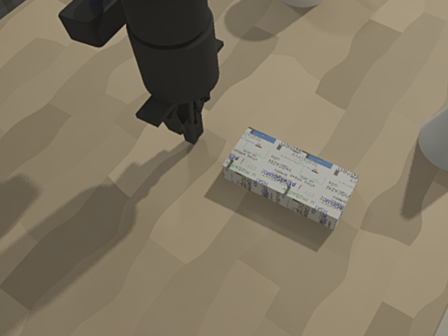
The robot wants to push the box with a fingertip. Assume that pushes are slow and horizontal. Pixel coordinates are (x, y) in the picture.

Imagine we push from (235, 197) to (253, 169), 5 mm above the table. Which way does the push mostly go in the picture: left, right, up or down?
up

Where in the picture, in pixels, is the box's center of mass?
(290, 176)

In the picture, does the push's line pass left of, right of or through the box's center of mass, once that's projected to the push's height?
Left of it

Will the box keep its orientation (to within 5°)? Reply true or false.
false
